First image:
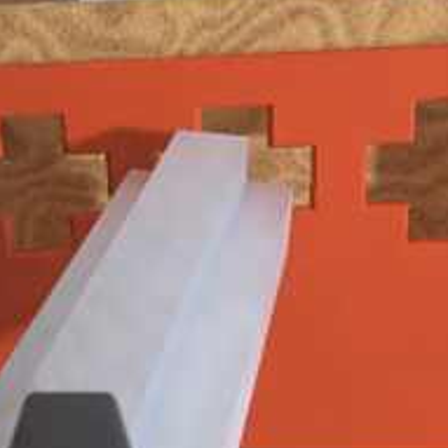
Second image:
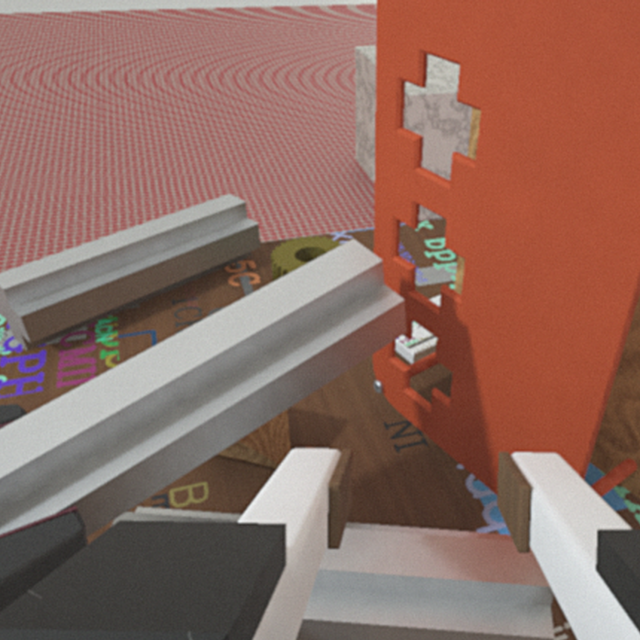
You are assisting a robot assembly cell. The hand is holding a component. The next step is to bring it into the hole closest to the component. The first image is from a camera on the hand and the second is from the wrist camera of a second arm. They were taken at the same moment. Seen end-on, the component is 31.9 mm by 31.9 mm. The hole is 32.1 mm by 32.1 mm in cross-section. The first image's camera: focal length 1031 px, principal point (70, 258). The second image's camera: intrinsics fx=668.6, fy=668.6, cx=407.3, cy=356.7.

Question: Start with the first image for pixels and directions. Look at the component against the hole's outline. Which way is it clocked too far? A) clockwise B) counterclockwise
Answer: A

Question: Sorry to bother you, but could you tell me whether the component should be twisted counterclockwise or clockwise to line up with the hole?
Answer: Counterclockwise

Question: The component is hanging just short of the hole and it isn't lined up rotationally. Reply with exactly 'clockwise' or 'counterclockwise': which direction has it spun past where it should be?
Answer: clockwise

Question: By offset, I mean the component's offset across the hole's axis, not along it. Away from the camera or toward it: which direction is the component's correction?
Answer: Away from the camera.

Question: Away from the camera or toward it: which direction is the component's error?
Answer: Toward the camera.

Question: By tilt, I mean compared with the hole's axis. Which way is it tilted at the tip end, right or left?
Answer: right

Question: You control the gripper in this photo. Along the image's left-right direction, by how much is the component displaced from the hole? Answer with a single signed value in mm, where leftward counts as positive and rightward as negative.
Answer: +5.5 mm

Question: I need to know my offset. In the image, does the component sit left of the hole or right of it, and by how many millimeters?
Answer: Left of it, 5.5 mm
